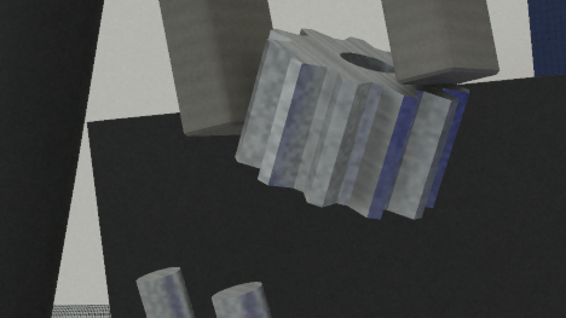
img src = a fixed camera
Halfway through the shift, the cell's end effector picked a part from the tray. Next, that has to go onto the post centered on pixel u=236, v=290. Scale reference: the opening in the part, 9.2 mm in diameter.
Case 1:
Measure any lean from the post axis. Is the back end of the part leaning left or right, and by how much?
Right, 30°

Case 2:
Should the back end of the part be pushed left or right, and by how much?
Left, 30°

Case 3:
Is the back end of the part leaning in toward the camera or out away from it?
toward

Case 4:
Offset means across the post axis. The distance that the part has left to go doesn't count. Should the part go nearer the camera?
No

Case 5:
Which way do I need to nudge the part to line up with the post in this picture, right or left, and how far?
Left, 20 mm

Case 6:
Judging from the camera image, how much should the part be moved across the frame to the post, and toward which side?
20 mm toward the left
